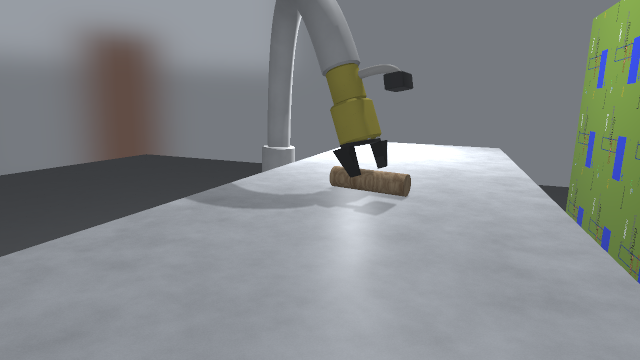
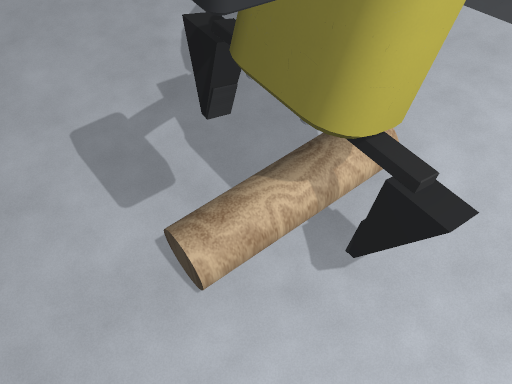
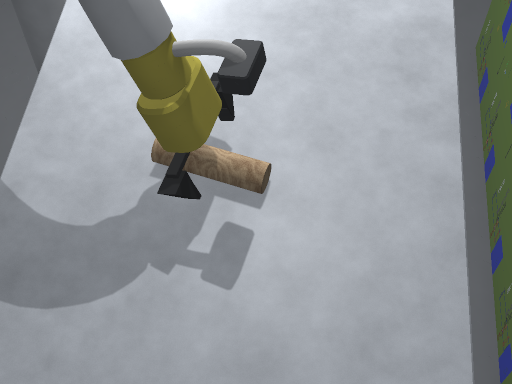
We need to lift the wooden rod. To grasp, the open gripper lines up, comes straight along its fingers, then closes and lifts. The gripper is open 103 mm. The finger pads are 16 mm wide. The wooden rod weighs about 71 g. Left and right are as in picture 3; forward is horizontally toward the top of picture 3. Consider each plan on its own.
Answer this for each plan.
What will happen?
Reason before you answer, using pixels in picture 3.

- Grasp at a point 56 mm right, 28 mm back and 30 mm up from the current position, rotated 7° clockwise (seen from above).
Open fingertips: (243, 200) and (284, 125)
Their height above the table: 62 mm
Way in: clear.
Between the pads: nothing. They close 73 mm to the side of it.
Answer: The fingers miss it, and close on air.

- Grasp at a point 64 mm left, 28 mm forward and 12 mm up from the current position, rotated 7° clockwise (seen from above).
Open fingertips: (128, 165) and (174, 96)
Their height above the table: 44 mm
Way in: clear.
Between the pads: nothing. They close 11 mm short of it.
Answer: The fingers miss it, and close on air.
